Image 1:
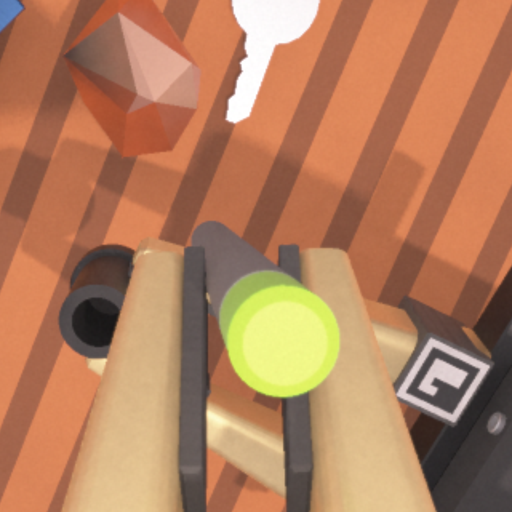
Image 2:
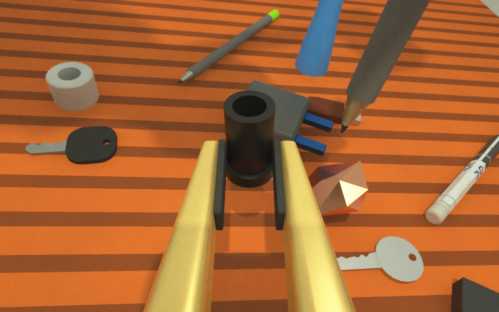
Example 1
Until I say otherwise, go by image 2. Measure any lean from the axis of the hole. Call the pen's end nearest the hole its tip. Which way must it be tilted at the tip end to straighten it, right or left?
right
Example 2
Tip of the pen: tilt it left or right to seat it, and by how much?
Right by 10°
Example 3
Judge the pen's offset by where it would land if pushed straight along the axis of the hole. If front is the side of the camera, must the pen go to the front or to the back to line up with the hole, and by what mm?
To the back, 8.0 mm.
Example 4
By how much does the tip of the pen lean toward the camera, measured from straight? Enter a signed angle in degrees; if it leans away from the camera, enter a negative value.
3°
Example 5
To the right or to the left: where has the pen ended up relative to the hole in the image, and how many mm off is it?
To the right, 28.5 mm
